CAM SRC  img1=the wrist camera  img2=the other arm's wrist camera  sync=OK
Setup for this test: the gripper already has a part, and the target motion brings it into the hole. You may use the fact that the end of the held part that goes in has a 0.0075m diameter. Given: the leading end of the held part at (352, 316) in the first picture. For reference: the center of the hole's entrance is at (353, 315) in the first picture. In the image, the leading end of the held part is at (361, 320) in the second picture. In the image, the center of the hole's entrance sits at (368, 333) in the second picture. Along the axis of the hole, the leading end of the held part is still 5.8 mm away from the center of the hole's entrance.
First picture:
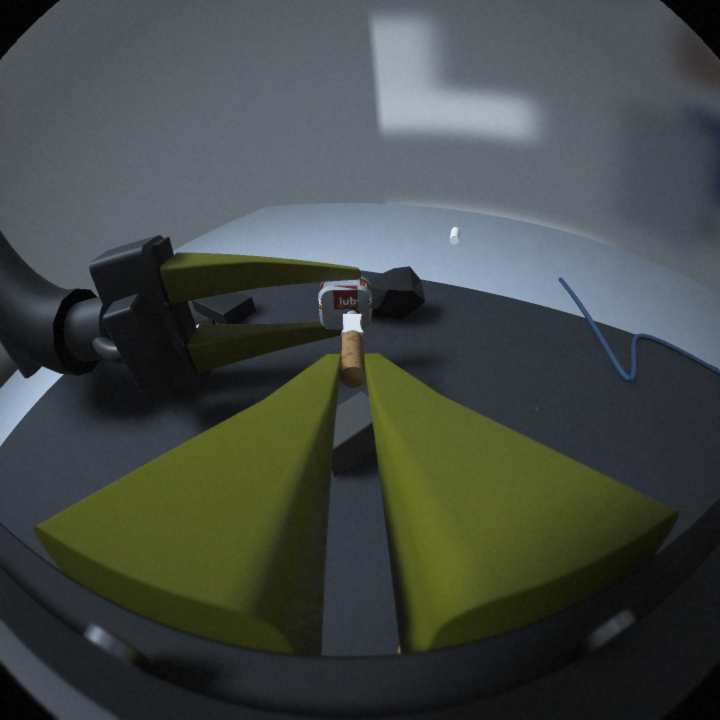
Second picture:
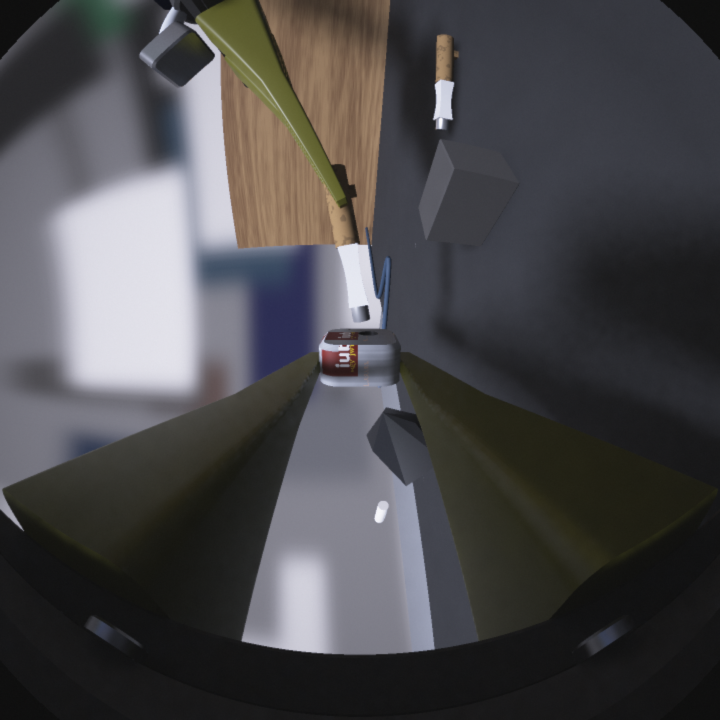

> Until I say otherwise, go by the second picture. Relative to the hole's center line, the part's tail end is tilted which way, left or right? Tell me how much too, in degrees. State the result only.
10.3 degrees left
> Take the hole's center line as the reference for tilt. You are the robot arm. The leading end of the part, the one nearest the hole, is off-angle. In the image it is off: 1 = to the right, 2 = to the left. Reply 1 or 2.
1
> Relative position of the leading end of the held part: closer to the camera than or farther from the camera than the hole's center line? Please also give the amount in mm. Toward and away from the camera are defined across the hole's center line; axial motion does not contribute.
0.5 mm closer
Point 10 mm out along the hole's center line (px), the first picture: (353, 323)
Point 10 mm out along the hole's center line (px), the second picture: (368, 310)
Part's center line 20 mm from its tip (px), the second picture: (353, 274)
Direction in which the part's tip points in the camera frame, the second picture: [0.18, 0.93, 0.31]
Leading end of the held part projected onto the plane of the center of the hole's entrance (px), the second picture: (361, 333)
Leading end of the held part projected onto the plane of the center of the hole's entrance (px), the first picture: (352, 311)
